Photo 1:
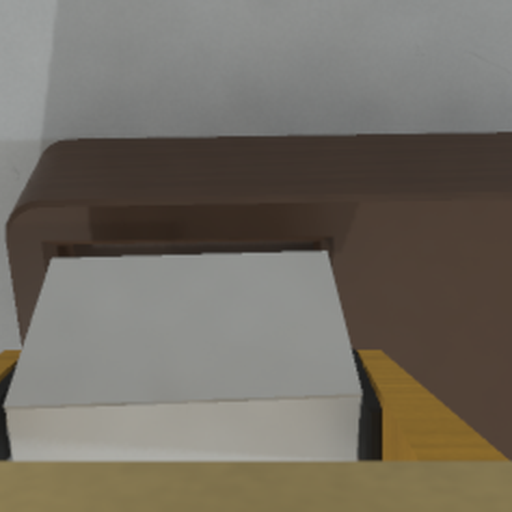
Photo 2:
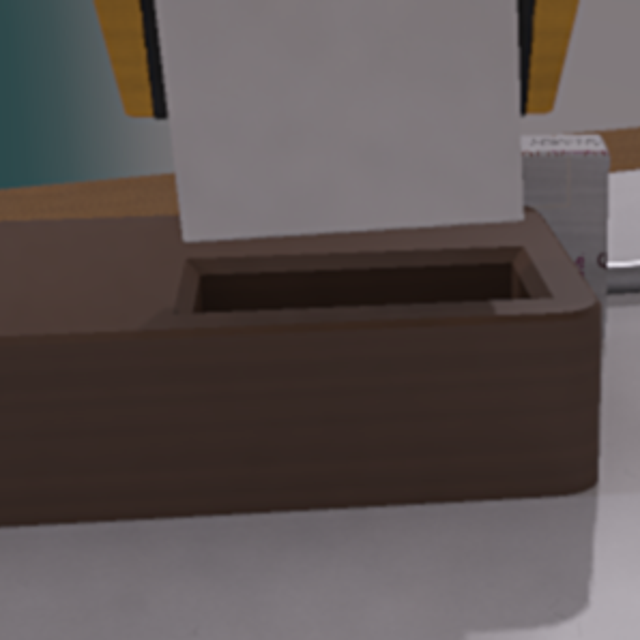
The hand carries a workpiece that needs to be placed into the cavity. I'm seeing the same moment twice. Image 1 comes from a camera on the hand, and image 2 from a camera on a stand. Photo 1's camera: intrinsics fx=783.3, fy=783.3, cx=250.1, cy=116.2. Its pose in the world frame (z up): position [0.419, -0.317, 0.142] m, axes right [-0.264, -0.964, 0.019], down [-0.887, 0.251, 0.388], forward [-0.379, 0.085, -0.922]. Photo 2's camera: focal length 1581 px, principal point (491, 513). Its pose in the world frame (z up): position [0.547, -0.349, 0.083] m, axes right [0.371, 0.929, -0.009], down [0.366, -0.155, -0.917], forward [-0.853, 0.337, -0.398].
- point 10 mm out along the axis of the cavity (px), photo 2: (357, 206)
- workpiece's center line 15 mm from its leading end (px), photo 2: (343, 98)
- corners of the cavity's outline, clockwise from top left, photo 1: (54, 251), (322, 246), (318, 364), (68, 369)
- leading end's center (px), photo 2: (352, 213)
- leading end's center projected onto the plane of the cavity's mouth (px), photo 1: (195, 274)
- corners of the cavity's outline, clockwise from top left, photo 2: (198, 261), (512, 249), (537, 295), (189, 309)
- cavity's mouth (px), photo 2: (360, 277)
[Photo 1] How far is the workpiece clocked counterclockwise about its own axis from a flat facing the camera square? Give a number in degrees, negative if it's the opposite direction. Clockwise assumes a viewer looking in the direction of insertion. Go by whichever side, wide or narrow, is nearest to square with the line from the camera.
3
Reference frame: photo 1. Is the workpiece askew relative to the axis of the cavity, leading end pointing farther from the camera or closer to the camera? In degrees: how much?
1 deg closer
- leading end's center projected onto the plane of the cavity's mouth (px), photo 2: (355, 292)
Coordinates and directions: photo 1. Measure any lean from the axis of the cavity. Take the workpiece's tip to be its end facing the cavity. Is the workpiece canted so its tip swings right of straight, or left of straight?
Left
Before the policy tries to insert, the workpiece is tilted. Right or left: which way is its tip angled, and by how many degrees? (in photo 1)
Left, 2 degrees
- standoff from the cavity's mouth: 11 mm
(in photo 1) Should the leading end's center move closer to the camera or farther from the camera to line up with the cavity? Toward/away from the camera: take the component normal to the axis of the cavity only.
farther
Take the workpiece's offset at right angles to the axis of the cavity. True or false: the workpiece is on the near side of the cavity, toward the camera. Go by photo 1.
True
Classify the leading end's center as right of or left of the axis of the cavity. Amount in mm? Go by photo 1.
0 mm
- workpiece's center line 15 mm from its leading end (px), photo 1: (190, 376)
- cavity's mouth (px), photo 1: (191, 310)
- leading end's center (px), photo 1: (192, 312)
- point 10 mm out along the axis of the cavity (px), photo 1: (188, 346)
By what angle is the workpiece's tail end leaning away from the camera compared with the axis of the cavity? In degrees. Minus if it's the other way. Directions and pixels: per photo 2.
1
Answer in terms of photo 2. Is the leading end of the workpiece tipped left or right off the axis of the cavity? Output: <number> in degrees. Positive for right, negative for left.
2
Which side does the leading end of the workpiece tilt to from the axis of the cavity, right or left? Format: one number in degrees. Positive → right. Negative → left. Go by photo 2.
2
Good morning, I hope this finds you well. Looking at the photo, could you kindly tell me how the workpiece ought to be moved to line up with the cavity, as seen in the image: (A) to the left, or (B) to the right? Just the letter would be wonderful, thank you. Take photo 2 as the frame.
B
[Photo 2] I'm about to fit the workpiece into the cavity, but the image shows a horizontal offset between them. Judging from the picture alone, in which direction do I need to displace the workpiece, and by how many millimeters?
Right, 1 mm.
